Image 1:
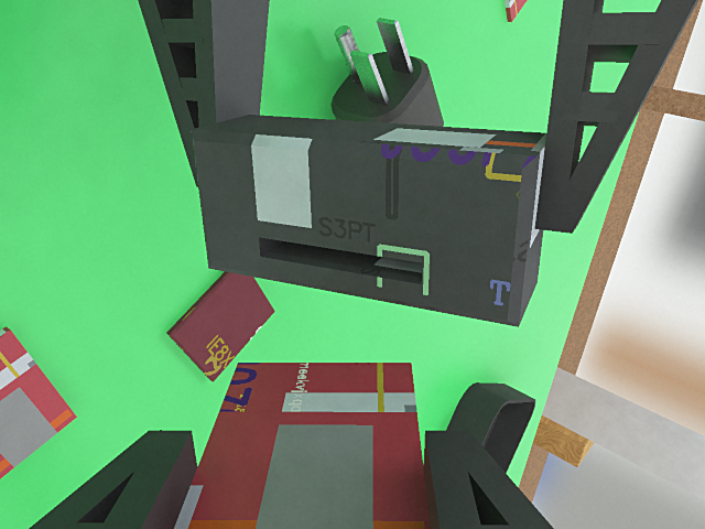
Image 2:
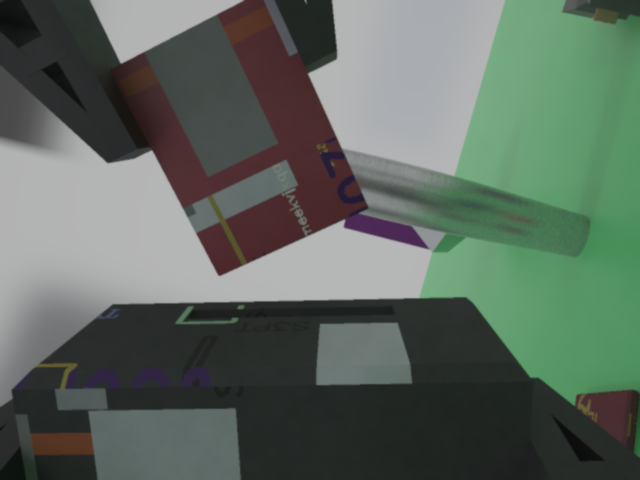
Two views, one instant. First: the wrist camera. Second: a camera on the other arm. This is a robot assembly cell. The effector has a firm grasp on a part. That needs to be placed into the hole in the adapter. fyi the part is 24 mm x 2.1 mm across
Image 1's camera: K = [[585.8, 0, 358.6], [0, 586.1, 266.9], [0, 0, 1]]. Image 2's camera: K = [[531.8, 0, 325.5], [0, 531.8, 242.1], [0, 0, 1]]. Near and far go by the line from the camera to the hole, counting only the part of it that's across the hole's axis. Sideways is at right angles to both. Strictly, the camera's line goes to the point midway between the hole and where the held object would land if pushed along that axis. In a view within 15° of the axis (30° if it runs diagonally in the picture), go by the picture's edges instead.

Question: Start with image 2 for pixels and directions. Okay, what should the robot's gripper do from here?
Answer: Tilt the part's rear end 23° right and 2° to the near side, pivoting on its leading end. Move the part 1 mm left and 14 mm to the near side. Then push it straight in.
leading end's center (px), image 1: (324, 368)
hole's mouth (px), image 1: (335, 259)
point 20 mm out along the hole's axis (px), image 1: (253, 324)
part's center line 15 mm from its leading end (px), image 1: (315, 440)
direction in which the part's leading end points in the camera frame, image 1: [0.02, -0.40, 0.92]
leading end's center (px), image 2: (293, 241)
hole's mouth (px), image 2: (291, 312)
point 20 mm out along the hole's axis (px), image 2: (284, 145)
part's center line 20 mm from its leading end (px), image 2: (230, 113)
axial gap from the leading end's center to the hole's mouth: 6 mm
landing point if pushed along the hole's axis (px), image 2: (294, 279)
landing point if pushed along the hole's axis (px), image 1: (342, 348)

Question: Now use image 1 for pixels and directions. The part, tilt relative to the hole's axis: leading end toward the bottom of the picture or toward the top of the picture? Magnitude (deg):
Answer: up, 17°

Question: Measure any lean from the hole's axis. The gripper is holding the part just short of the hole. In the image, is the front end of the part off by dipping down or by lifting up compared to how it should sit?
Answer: up

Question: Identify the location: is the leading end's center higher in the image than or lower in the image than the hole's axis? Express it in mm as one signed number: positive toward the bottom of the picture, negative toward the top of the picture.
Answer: 10

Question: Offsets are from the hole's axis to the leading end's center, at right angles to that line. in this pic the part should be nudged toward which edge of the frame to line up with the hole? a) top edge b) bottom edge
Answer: a
